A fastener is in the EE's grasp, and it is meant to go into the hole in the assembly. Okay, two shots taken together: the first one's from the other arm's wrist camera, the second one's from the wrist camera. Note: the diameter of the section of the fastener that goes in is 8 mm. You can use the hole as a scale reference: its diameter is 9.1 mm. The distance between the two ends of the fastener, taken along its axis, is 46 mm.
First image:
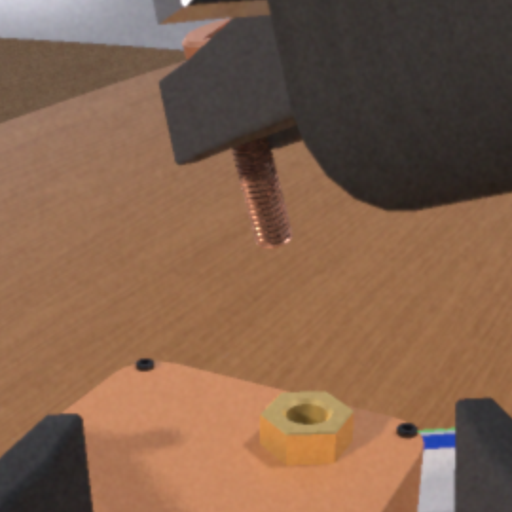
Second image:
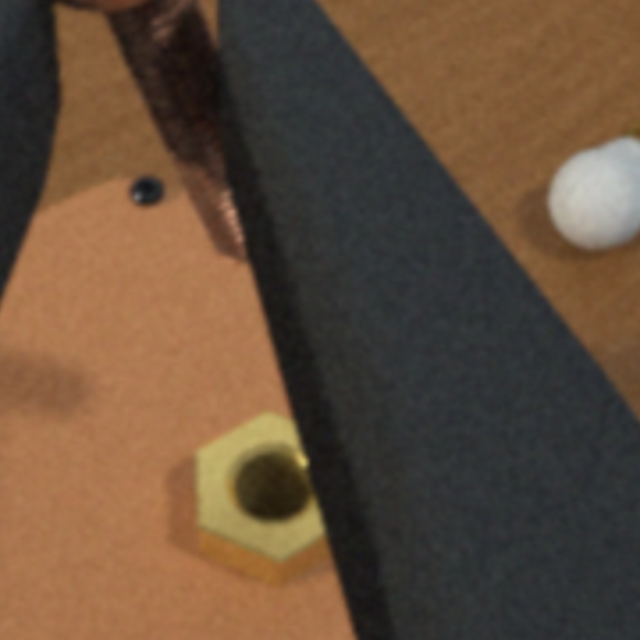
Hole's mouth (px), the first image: (307, 411)
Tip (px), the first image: (274, 239)
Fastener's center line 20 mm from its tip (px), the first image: (251, 151)
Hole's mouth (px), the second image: (273, 483)
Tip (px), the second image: (250, 234)
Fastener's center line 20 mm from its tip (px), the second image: (192, 102)
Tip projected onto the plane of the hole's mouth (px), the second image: (250, 411)
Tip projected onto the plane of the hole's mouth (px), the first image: (274, 394)
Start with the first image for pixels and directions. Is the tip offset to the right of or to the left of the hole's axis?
Left
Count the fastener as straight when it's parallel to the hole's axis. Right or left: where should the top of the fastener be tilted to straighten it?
right
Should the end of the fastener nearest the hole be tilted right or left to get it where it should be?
left
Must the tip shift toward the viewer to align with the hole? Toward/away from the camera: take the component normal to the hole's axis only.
Yes
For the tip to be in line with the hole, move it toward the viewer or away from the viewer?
Toward
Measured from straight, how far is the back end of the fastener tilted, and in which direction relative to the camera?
6°, toward the camera
